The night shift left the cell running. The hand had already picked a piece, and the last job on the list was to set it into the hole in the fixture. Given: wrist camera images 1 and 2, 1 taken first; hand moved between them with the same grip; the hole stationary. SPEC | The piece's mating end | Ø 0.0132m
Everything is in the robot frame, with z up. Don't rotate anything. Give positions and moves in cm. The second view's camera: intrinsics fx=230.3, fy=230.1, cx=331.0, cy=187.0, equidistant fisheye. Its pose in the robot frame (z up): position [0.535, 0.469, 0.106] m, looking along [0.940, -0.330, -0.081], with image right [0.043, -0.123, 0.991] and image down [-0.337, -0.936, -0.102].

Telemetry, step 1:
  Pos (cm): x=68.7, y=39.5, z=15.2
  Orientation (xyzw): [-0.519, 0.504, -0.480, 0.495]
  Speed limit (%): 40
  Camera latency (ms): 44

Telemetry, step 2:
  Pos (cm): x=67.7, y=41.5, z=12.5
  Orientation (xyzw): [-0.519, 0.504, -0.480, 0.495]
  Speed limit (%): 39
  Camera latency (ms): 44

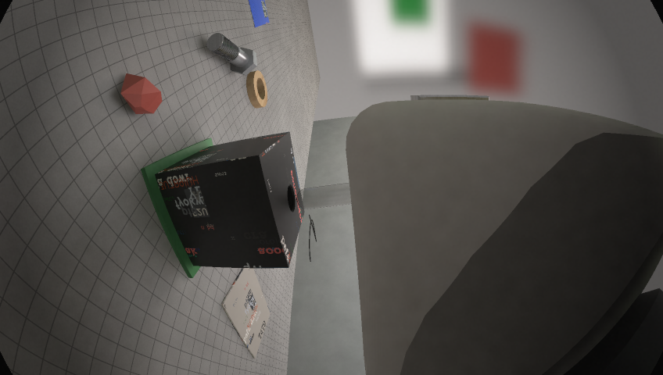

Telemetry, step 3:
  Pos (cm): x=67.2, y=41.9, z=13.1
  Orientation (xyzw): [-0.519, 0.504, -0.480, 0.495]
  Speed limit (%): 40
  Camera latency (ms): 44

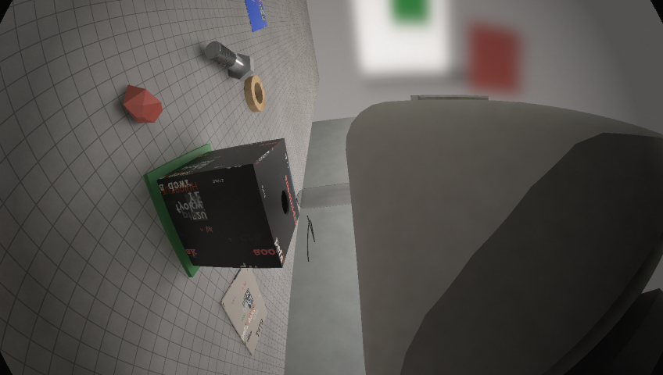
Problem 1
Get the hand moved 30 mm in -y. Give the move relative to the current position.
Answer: x=0.0, y=-3.0, z=0.0
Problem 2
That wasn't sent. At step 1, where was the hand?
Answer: x=68.7, y=39.5, z=15.2
